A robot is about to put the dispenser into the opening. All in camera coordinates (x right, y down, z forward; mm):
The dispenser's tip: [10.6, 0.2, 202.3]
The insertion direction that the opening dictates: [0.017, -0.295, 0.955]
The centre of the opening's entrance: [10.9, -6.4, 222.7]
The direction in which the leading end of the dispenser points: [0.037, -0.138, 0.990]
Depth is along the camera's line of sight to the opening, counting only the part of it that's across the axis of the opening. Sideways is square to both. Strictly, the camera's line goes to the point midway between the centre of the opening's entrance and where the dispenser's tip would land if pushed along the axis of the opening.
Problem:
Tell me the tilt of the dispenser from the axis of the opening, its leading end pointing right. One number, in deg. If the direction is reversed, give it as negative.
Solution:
0.1

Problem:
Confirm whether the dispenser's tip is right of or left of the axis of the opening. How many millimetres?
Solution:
right, 0.1 mm

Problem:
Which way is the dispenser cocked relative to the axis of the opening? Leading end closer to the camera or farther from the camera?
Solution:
farther

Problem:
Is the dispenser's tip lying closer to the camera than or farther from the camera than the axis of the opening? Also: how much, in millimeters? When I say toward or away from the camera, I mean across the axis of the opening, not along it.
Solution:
farther, 0.3 mm
